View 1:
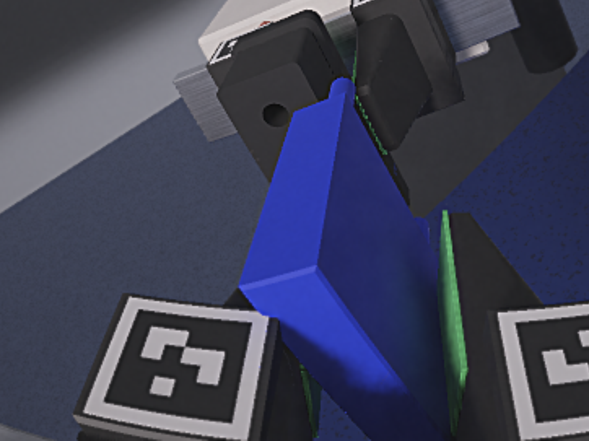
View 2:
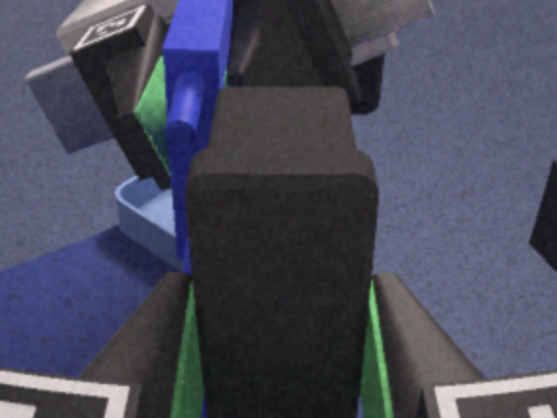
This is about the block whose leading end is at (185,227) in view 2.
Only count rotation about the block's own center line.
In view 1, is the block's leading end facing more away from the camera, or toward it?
Away
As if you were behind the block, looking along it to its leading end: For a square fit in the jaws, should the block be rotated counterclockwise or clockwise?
Clockwise
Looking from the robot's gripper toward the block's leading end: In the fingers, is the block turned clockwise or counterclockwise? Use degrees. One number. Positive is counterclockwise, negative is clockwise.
25
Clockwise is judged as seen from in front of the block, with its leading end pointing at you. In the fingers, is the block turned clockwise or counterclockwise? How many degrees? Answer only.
Clockwise, 25 deg
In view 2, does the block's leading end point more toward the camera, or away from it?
Toward
